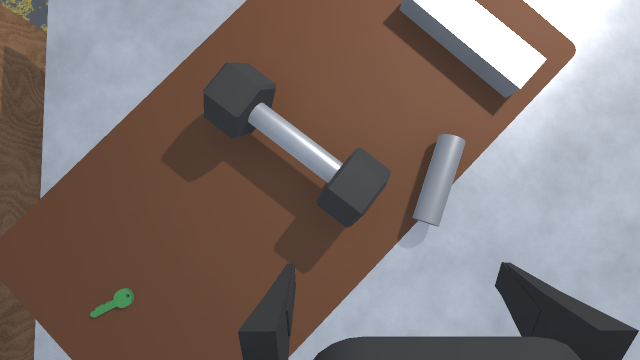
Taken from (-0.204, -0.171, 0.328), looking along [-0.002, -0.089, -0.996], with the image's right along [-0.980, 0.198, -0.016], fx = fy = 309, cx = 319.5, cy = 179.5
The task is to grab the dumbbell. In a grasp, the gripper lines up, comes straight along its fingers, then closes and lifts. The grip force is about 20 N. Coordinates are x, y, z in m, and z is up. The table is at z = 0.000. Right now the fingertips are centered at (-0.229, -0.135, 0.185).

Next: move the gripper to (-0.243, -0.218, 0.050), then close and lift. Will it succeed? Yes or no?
No

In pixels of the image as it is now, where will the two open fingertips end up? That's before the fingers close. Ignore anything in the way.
(306, 148) and (407, 147)
